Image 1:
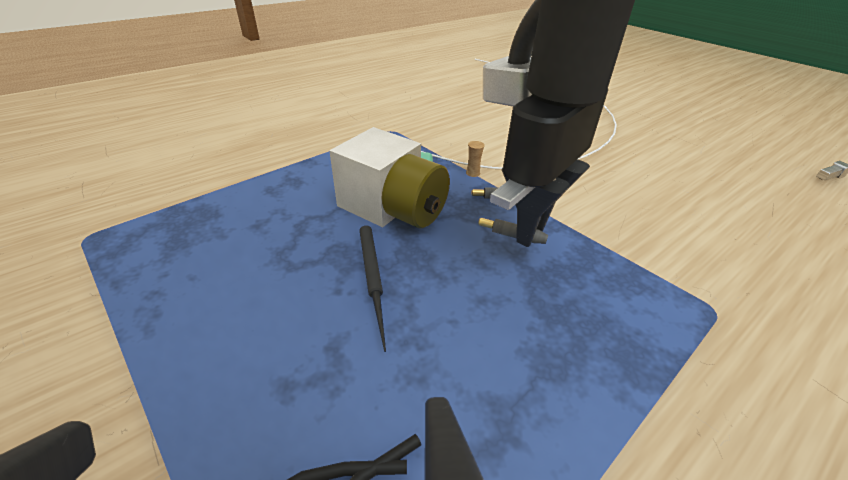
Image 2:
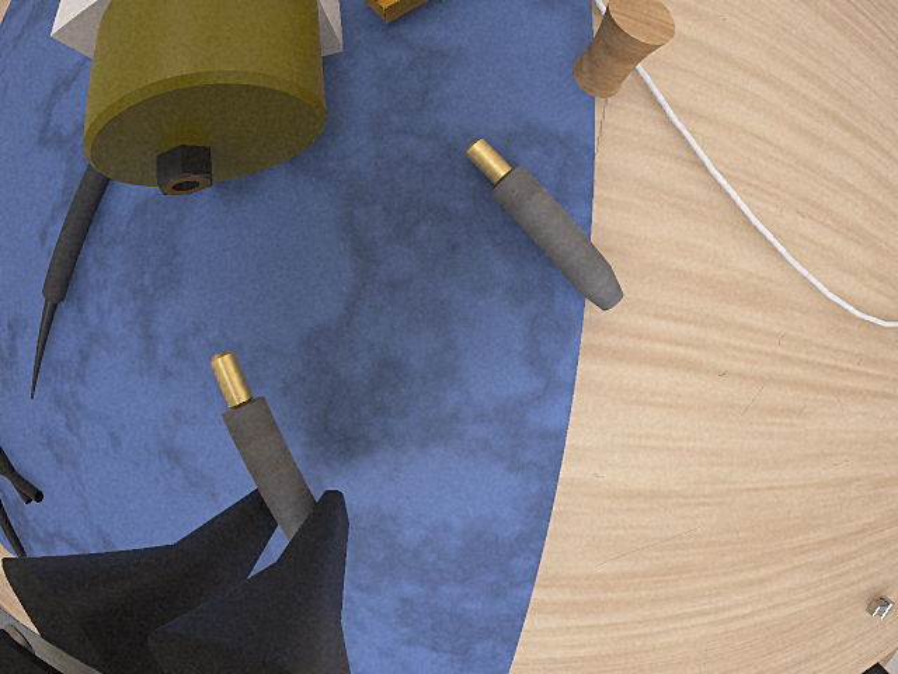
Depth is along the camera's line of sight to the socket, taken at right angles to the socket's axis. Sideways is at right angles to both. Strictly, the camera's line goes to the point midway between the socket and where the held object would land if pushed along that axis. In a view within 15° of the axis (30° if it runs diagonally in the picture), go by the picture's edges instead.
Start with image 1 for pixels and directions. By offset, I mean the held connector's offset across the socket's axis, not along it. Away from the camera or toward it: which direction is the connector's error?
Away from the camera.
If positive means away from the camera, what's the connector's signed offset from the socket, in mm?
+2.3 mm
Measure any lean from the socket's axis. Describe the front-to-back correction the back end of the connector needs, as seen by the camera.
Leaning toward the camera
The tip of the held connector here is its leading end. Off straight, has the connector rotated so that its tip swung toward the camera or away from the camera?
Toward the camera
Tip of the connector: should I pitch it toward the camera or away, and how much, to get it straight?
Away, 9°
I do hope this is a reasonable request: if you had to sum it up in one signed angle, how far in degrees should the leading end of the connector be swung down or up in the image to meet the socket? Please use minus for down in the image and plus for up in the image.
+7°
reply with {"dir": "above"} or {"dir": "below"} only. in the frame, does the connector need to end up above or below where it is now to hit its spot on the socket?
{"dir": "below"}
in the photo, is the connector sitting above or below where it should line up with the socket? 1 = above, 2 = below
1
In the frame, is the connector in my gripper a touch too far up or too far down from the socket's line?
up
